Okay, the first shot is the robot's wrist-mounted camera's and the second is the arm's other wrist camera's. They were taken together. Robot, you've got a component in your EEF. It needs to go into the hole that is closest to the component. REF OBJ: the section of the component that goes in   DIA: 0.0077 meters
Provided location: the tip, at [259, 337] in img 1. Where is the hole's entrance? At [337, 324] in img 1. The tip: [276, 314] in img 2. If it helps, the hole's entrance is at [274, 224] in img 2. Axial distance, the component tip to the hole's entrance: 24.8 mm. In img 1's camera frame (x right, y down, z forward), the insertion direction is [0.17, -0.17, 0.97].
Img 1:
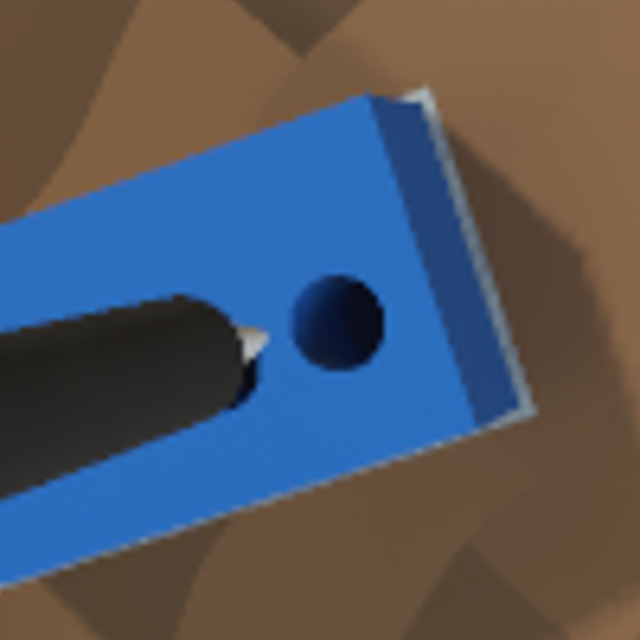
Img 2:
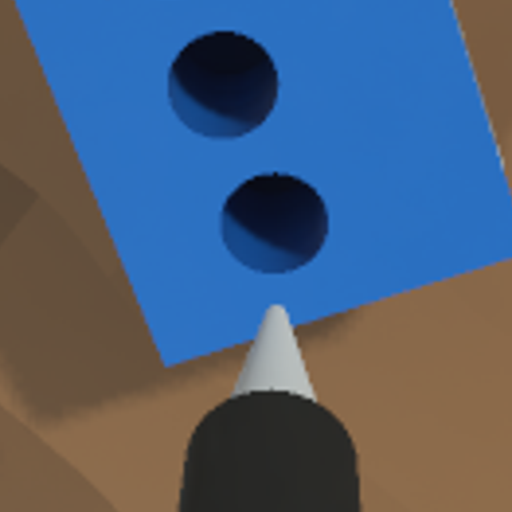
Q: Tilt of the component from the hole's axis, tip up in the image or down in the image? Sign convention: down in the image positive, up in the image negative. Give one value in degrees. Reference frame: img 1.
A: -1

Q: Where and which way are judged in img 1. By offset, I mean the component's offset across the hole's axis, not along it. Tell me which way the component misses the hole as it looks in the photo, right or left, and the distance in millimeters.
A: Left, 1.5 millimeters

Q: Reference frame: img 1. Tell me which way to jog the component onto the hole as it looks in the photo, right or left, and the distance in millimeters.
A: Right, 1.5 millimeters

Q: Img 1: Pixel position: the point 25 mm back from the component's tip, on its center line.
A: [180, 361]

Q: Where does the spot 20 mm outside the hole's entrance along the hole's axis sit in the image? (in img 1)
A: [288, 334]

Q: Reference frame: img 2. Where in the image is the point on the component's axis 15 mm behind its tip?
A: [273, 400]

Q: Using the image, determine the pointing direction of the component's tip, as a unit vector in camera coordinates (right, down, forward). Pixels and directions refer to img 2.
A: [0.15, -0.39, 0.91]

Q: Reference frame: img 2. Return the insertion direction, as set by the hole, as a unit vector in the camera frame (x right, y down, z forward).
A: [0.13, -0.39, 0.91]

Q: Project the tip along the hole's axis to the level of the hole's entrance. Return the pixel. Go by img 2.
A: [273, 208]

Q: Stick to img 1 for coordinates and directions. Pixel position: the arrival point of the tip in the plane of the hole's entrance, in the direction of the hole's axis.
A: [323, 323]

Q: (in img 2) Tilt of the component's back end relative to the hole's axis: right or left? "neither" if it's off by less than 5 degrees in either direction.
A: neither
